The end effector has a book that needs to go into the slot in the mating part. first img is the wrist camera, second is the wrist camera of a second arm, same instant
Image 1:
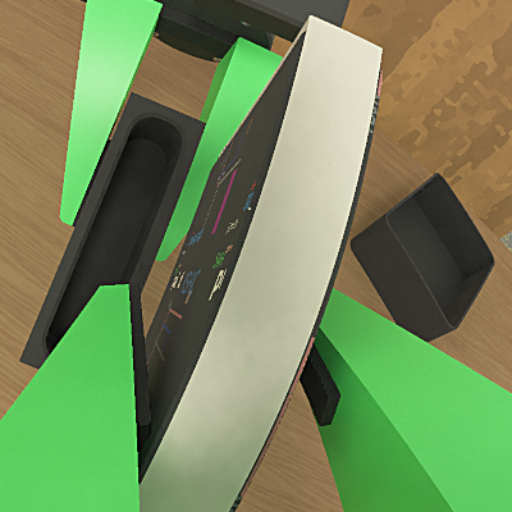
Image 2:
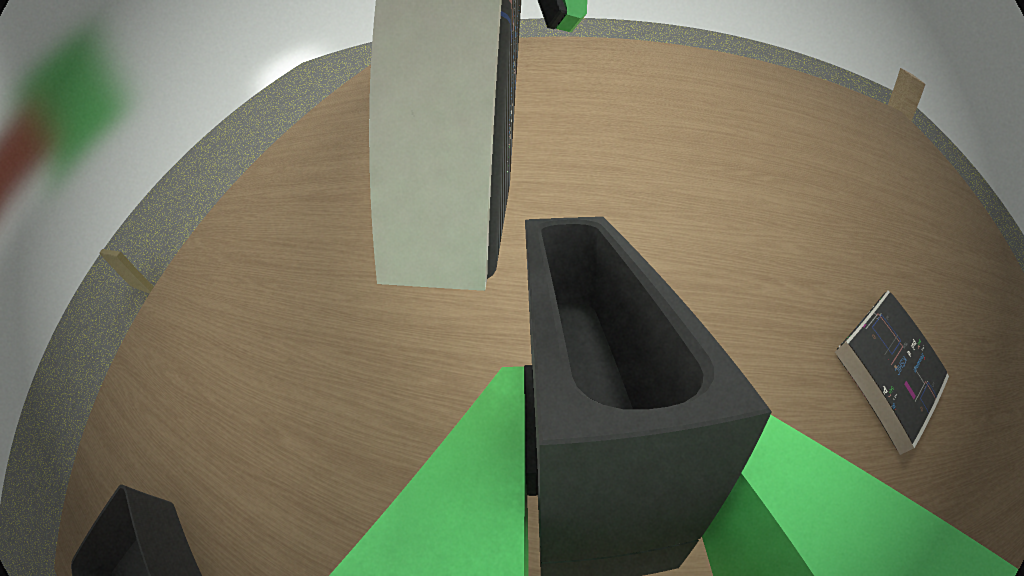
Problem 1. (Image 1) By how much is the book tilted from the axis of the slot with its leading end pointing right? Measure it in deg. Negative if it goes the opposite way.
6.0

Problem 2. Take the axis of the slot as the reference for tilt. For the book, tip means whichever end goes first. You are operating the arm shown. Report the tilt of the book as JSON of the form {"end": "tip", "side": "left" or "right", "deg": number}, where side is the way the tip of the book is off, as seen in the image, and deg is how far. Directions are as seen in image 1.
{"end": "tip", "side": "right", "deg": 6.0}

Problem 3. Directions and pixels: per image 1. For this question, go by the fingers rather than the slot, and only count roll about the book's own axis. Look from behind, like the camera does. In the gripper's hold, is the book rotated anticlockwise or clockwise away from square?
It's rotated clockwise by 25.7 degrees.

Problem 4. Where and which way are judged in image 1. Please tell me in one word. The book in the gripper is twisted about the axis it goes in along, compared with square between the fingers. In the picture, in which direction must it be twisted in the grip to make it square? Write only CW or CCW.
CCW

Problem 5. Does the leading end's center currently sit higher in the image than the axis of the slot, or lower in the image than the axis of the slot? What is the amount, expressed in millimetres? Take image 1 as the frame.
lower, 16 mm

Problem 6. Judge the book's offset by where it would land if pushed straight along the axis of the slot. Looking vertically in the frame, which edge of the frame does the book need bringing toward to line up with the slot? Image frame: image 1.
The top edge

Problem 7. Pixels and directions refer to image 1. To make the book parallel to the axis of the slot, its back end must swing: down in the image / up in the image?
down

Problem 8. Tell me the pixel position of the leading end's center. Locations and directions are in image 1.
[191, 289]

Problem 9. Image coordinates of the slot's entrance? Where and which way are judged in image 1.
[116, 240]

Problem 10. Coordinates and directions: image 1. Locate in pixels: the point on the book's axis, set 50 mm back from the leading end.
[224, 293]

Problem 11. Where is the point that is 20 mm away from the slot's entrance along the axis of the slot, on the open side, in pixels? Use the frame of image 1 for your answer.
[121, 238]

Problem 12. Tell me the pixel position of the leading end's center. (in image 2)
[472, 208]

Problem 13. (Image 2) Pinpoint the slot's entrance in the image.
[591, 266]

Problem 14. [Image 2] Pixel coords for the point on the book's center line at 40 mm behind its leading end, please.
[480, 40]

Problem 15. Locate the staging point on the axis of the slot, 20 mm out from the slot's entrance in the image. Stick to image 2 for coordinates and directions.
[592, 180]

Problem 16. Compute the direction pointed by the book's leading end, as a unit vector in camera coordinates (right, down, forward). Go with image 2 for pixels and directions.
[-0.06, 0.91, 0.42]

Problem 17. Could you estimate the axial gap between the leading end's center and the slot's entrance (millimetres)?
14 mm

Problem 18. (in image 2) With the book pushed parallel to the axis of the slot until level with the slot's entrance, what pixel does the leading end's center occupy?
[478, 262]

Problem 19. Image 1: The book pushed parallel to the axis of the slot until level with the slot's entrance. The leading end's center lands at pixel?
[182, 286]

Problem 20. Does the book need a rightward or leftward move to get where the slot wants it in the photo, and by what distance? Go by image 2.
Rightward, 27 mm

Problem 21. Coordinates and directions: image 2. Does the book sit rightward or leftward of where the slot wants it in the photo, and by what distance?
Leftward, 27 mm
